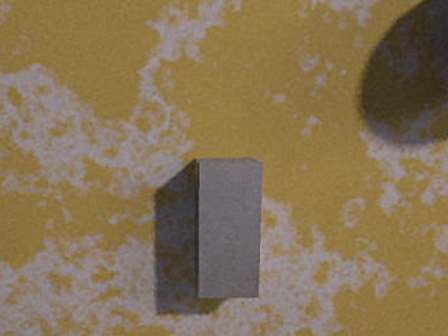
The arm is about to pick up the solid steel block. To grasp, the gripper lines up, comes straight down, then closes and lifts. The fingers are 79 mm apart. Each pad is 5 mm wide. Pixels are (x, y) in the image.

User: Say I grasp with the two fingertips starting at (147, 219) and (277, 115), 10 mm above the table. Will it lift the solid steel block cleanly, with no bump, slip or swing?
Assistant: No.
